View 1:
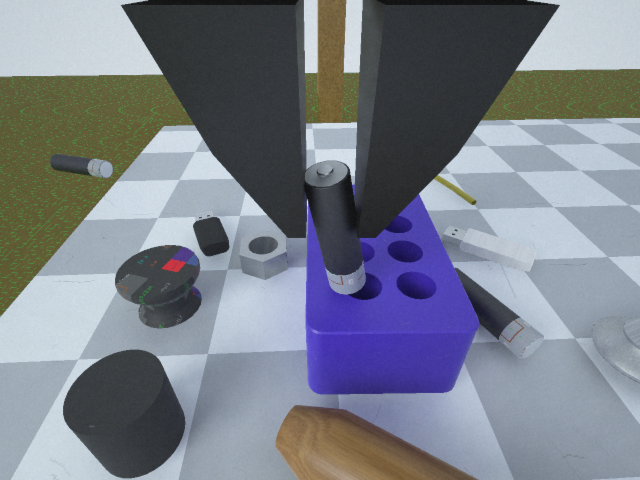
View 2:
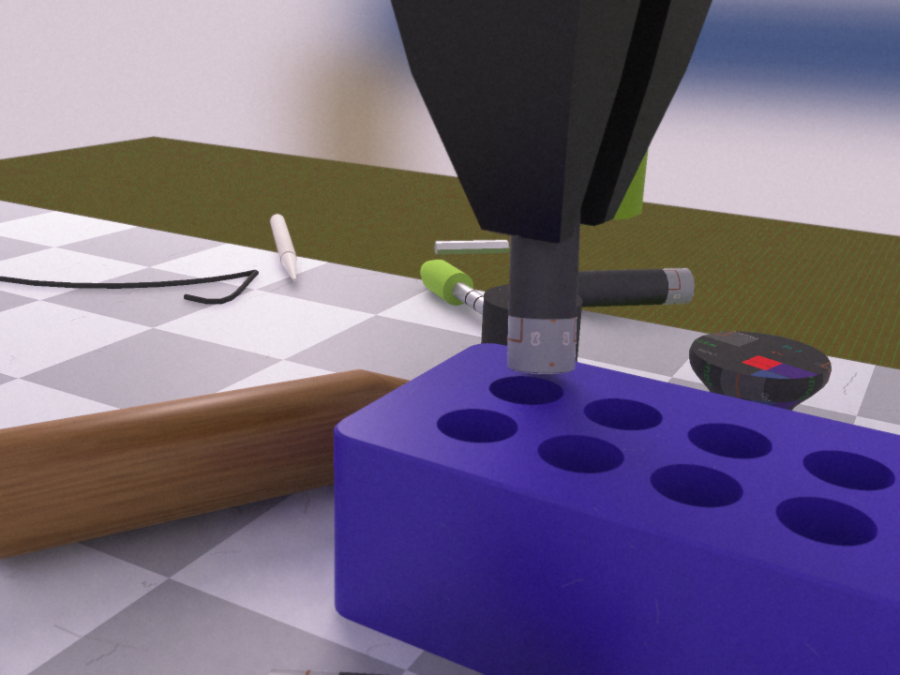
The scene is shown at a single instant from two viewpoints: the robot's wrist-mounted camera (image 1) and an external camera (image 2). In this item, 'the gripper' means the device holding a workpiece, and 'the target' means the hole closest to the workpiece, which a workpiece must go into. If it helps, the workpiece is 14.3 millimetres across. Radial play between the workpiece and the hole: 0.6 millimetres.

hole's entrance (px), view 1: (362, 285)
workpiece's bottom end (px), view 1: (347, 280)
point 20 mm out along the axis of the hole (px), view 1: (366, 245)
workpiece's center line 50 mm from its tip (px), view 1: (325, 173)
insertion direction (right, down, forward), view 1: [0.00, 0.80, 0.60]
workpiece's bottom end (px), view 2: (540, 369)
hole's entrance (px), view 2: (526, 390)
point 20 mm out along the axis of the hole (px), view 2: (532, 297)
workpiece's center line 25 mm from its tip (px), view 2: (544, 250)
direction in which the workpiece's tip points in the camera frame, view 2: [-0.02, 0.99, 0.12]
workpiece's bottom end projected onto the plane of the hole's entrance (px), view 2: (539, 381)
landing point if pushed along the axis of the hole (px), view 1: (347, 285)

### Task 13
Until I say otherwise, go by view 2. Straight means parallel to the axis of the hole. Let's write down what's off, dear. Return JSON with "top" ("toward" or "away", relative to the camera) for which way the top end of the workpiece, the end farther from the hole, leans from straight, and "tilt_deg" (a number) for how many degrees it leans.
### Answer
{"top": "away", "tilt_deg": 12.5}

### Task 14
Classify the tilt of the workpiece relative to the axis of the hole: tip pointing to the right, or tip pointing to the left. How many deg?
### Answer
right, 2.2°

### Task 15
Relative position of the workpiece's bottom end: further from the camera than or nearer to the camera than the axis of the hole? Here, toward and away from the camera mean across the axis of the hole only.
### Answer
further

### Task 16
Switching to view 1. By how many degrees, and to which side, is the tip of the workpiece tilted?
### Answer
9.3° to the right

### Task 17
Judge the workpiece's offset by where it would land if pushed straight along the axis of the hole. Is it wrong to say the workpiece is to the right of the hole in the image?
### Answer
Yes

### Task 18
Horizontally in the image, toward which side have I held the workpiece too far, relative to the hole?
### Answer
The left.
